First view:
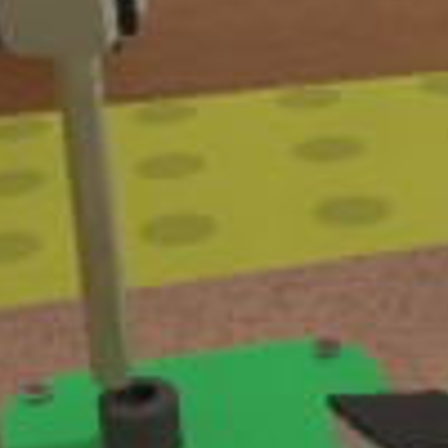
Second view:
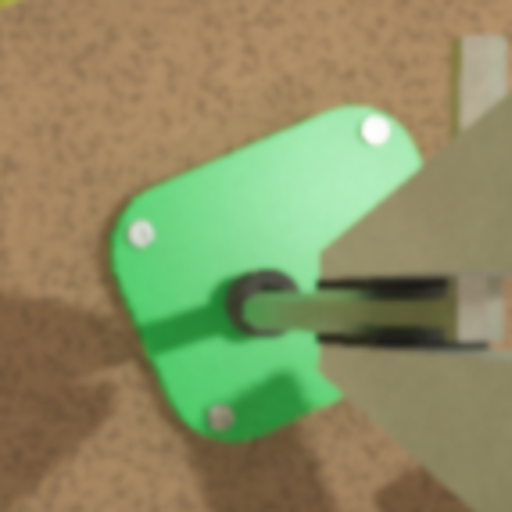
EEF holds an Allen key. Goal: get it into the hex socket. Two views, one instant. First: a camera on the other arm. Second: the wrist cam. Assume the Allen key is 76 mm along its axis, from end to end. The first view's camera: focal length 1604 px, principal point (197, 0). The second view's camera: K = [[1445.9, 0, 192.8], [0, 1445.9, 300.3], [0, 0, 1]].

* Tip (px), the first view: (113, 382)
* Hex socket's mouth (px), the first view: (137, 394)
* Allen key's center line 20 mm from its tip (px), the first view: (96, 233)
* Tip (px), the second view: (257, 311)
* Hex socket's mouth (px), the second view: (270, 303)
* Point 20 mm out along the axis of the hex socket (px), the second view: (313, 303)
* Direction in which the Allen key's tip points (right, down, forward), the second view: [-0.23, 0.00, 0.97]
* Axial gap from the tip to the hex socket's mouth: 2 mm
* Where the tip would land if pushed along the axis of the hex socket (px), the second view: (253, 310)
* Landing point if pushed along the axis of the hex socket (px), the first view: (115, 397)
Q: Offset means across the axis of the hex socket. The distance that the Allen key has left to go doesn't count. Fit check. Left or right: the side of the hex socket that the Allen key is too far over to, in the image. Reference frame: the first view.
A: Left
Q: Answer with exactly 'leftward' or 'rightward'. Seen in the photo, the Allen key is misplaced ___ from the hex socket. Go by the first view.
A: leftward
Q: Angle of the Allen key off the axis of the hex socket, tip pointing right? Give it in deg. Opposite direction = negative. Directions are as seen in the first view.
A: 0
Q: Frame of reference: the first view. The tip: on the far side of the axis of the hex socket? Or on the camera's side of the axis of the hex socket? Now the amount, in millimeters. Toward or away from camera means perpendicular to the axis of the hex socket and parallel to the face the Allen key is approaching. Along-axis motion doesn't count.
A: 0 mm
